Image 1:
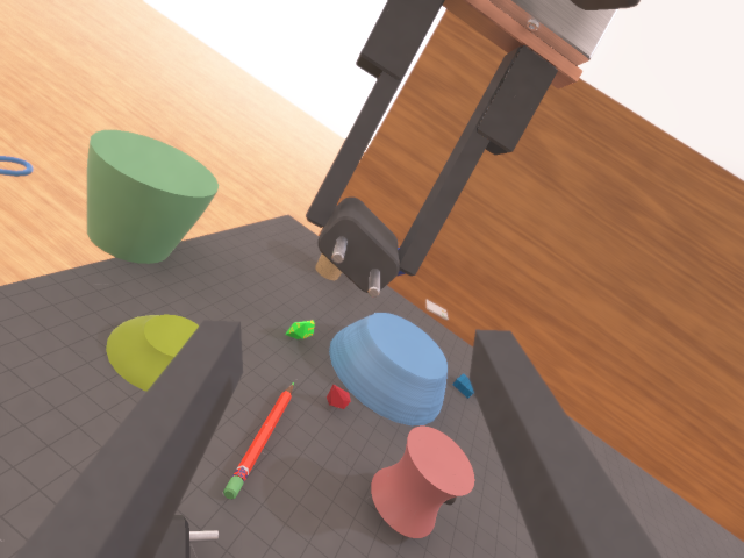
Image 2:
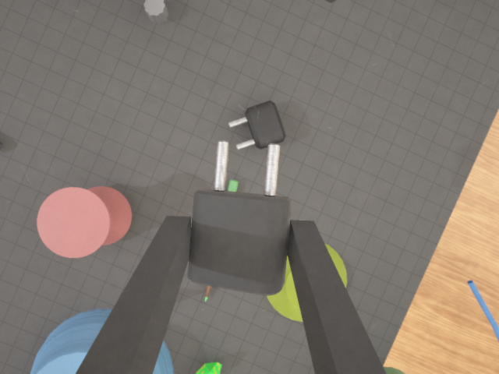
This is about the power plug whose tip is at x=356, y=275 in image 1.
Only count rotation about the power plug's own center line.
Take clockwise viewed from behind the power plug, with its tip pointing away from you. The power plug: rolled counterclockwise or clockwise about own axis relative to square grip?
counterclockwise
